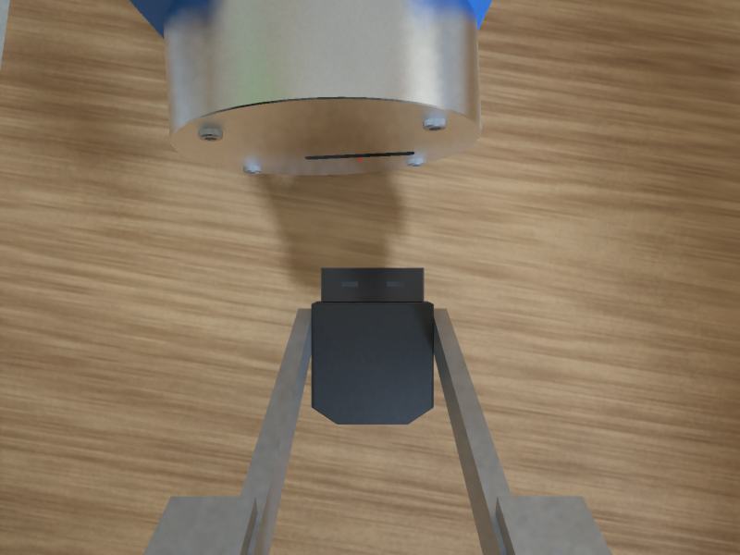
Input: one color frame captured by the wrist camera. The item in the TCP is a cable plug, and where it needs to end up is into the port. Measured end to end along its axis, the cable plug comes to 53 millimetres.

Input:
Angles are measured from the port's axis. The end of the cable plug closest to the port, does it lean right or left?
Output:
It leans right.
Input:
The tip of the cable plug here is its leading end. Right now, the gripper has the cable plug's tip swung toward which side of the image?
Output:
Right
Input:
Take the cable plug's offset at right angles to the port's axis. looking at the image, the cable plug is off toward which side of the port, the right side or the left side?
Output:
the right side
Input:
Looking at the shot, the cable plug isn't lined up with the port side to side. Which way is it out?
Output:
Right
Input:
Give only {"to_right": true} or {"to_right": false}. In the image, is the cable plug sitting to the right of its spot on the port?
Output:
{"to_right": true}
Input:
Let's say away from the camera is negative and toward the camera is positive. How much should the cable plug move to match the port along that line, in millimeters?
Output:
+6.4 mm
